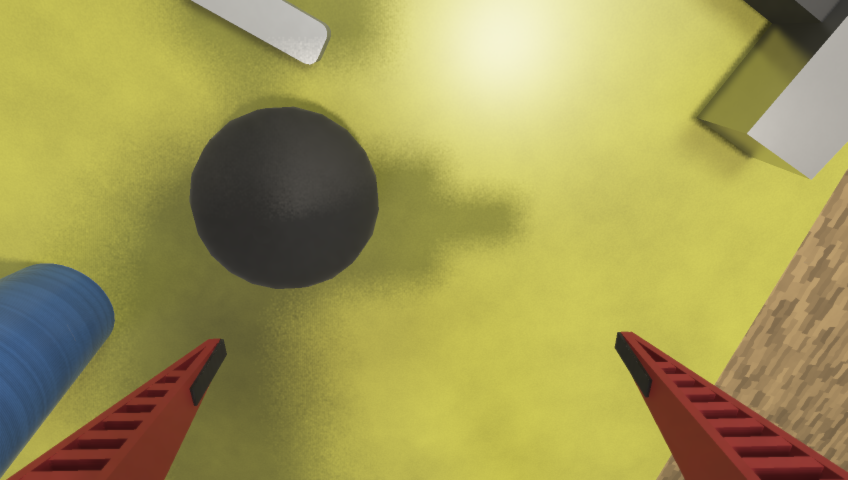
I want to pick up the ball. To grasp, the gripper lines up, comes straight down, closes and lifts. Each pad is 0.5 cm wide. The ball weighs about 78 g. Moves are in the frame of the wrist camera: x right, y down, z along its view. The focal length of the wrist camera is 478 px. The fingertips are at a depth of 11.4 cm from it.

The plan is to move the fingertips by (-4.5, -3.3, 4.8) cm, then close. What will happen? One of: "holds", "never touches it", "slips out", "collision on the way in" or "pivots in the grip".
holds
